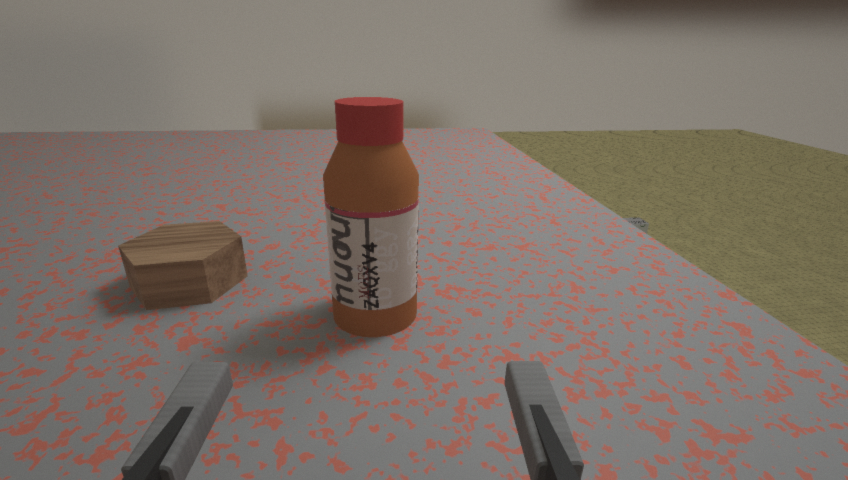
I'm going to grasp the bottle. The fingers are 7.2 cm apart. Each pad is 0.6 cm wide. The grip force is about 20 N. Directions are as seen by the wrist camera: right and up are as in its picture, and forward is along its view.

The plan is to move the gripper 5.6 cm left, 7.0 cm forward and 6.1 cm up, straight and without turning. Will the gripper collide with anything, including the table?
Yes

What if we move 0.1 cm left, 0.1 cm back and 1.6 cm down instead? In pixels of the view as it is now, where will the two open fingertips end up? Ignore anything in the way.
[227, 435] and [503, 433]

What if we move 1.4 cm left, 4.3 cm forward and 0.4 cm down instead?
[243, 349] and [443, 349]

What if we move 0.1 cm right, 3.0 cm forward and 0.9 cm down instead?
[274, 375] and [492, 374]

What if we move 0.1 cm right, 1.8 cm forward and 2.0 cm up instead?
[261, 289] and [499, 290]
